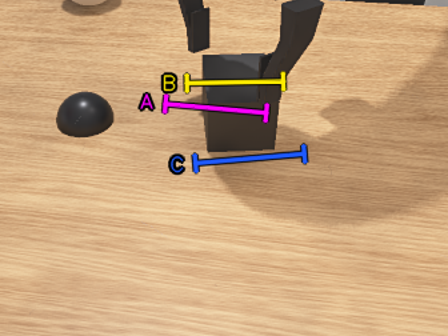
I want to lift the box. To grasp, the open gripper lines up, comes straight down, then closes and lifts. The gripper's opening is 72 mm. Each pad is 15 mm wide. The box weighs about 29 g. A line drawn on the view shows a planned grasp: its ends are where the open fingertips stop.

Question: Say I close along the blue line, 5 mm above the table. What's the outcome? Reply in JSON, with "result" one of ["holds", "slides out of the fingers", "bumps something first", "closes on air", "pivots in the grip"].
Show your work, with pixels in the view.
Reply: Open fingertips: [195, 163] and [304, 153]
Way in: clear.
Between the pads: nothing. They close 5 mm to the side of it.
Answer: {"result": "closes on air"}
